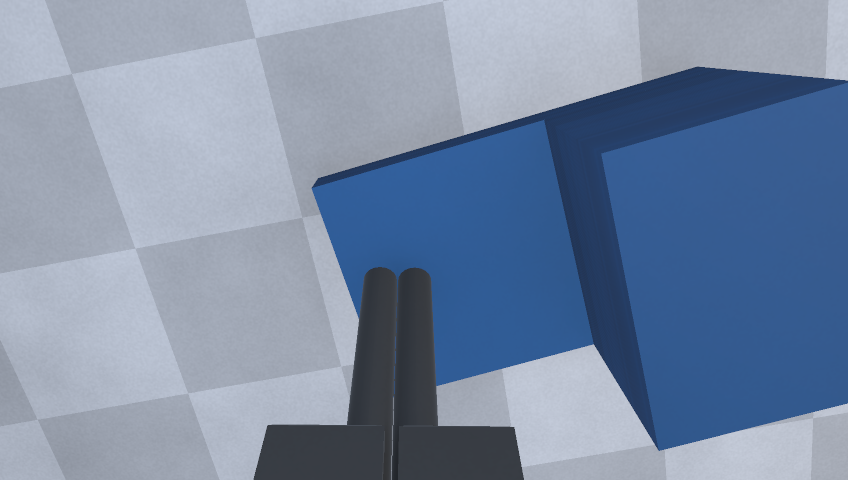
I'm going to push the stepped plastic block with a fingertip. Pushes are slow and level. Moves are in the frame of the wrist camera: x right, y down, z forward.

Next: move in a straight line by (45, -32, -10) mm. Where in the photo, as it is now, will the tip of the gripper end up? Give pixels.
(608, 142)

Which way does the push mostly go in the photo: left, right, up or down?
right

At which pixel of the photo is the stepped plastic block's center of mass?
(624, 243)

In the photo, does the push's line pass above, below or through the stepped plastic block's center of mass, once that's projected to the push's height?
Above it

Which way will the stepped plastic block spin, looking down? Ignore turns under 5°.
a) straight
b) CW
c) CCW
b

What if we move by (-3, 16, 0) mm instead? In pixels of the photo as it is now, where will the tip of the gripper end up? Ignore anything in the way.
(383, 360)
